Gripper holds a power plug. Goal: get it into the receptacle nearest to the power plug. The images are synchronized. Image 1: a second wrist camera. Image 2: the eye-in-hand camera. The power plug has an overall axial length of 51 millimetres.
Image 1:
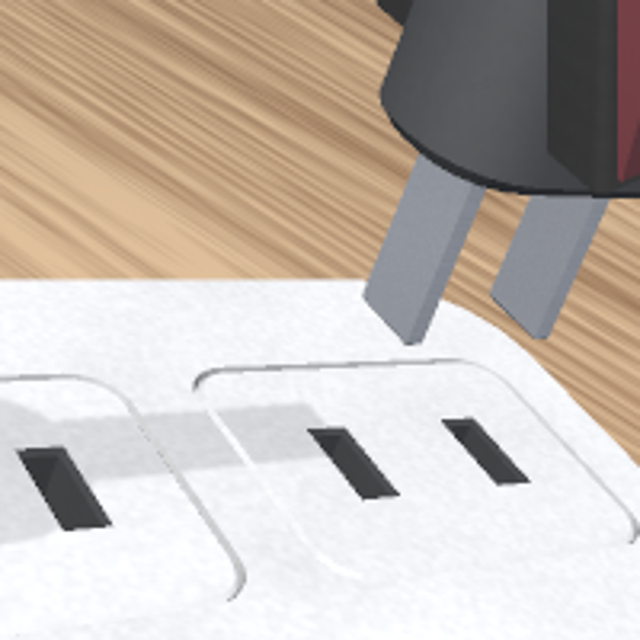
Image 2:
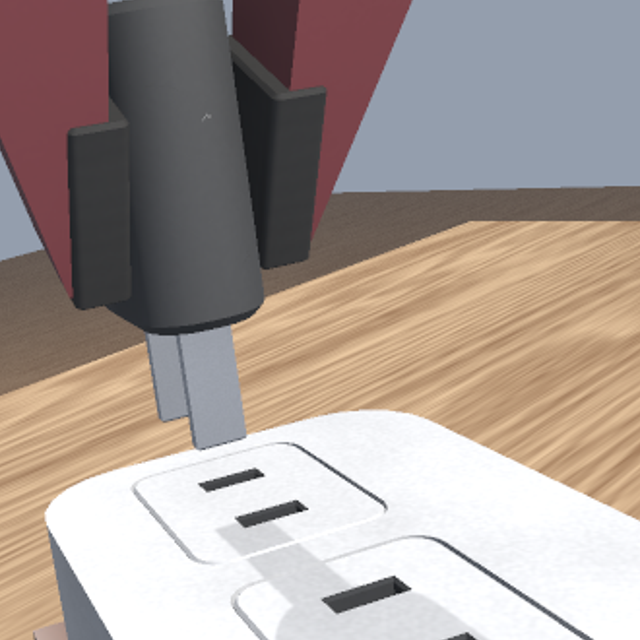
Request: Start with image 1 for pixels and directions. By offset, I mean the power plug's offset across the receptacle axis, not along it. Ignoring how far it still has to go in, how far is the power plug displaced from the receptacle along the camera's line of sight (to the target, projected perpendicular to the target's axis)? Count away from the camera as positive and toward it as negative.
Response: +4.6 mm
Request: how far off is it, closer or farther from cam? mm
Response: farther, 4.6 mm
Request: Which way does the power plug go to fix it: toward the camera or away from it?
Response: Toward the camera, 4.6 mm.
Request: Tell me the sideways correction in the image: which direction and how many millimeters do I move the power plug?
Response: Right, 1.6 mm
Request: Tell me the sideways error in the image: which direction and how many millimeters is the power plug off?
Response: Left, 1.6 mm
